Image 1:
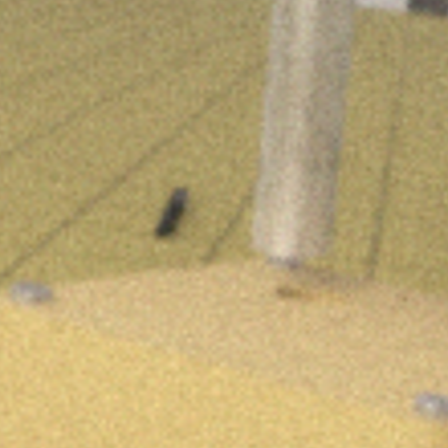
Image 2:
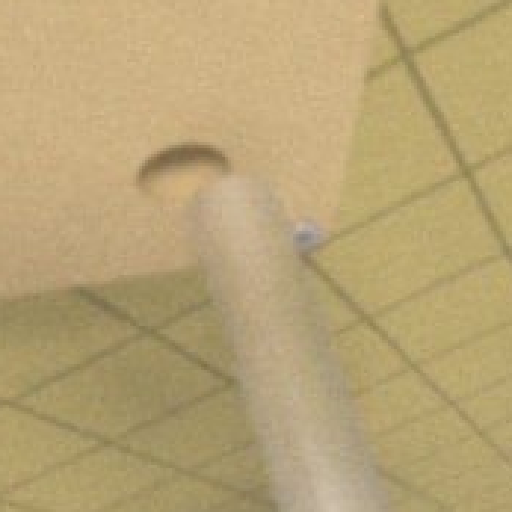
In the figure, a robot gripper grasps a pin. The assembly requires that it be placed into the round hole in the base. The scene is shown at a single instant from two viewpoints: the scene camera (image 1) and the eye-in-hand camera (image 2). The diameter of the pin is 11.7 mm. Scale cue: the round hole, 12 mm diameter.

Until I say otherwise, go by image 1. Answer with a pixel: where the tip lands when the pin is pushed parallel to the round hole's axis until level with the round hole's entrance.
[285, 290]
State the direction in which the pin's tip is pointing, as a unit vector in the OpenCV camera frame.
[-0.10, 0.98, 0.16]
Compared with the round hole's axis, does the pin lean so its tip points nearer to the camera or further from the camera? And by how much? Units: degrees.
Further, 3°
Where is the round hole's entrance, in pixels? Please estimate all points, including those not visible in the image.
[314, 296]
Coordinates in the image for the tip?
[290, 248]
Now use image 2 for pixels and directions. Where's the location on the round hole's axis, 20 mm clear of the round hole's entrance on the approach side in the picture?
[226, 309]
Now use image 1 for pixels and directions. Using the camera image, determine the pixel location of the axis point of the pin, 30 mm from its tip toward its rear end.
[310, 46]
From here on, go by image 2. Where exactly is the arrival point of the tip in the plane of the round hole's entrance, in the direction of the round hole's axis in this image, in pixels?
[219, 166]
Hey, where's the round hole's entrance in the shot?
[184, 176]
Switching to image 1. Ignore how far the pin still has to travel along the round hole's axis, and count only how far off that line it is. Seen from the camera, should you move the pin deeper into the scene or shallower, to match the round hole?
Shallower
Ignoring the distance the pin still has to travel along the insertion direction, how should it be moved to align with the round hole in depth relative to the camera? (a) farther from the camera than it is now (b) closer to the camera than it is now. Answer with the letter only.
b
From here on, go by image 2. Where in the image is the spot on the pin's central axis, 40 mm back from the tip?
[326, 486]
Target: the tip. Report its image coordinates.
[233, 207]
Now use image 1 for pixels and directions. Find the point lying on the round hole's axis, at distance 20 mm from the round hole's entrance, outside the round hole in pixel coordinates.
[331, 162]
